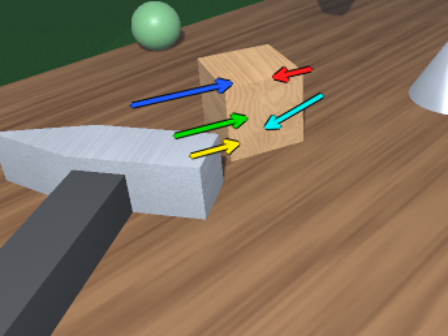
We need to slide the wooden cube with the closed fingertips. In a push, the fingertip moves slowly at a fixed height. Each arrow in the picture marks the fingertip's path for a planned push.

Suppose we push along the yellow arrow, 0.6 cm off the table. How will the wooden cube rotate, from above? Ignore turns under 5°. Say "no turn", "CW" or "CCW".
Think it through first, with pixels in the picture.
The push goes from [192, 156] to [236, 143].
In the picture, it goes mostly right.
The center of mass is at [250, 100]. Projected to the push's height, it's at [252, 125].
The push's line passes below the center of mass.
Pushing right, below the center of mass, turns it counterclockwise.
Answer: CCW
